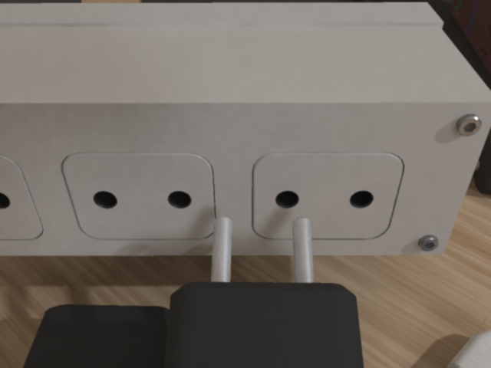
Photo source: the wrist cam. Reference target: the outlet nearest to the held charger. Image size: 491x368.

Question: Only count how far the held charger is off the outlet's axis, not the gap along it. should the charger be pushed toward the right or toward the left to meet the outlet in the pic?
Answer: toward the right
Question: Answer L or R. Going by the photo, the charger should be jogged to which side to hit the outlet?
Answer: R
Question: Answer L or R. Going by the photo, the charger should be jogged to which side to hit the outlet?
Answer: R
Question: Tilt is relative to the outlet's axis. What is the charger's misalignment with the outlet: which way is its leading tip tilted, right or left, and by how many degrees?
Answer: Right, 3 degrees
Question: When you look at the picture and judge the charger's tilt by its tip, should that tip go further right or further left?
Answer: The tip should go further left.
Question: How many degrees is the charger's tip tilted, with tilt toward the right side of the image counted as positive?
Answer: 3°
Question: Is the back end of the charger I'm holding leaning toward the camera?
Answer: No.
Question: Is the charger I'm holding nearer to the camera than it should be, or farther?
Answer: It's nearer than it should be.
